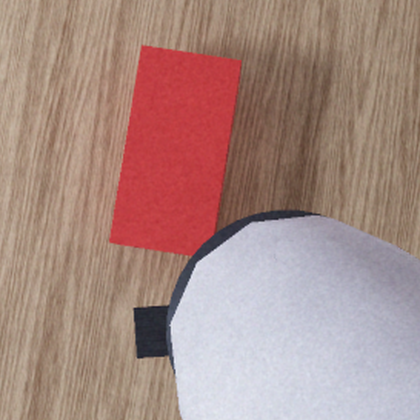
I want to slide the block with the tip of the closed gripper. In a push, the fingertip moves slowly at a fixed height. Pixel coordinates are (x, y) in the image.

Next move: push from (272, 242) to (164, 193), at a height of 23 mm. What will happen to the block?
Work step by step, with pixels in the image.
In the image, it goes mostly left.
The center of mass is at (177, 155).
The push's line passes below the center of mass.
Pushing left, below the center of mass, turns it clockwise.
Answer: It slides, and turns clockwise by about 35° (seen from above).
